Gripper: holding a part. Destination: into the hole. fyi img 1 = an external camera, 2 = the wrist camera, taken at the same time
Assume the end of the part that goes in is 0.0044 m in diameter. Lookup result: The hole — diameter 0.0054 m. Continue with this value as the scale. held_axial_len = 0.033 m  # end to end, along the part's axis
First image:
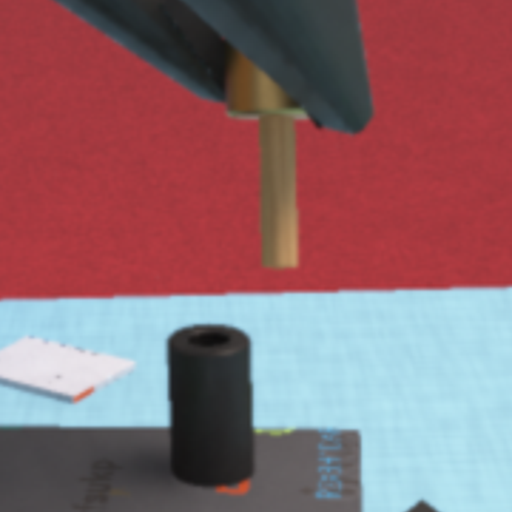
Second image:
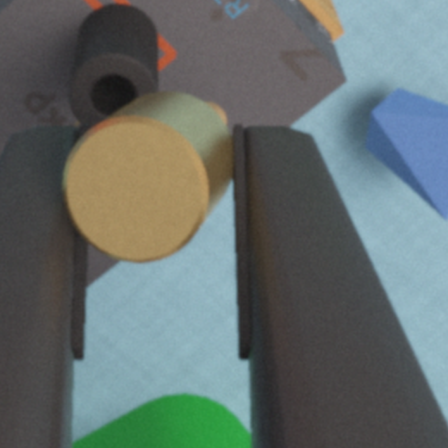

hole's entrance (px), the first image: [208, 337]
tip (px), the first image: [279, 268]
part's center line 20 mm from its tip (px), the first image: [276, 105]
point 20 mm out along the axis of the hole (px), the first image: [202, 186]
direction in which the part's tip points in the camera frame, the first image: [0.00, 0.99, -0.12]
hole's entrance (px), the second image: [113, 96]
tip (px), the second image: [207, 121]
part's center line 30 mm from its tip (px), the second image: [141, 183]
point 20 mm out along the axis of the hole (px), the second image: [105, 176]
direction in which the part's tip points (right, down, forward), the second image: [0.22, -0.09, 0.97]
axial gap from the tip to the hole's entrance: 11.3 mm
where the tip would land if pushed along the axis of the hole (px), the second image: [204, 80]
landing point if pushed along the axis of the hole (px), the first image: [282, 354]
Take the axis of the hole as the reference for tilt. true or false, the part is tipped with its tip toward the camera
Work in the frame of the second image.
false
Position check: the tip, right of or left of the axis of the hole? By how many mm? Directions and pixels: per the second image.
right, 10.7 mm
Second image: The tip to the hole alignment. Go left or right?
left
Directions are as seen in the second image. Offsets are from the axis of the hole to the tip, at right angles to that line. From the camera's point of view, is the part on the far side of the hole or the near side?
The near side
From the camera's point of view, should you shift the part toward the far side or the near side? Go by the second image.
The far side
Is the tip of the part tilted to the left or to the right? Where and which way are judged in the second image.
The tip is tilted to the right.
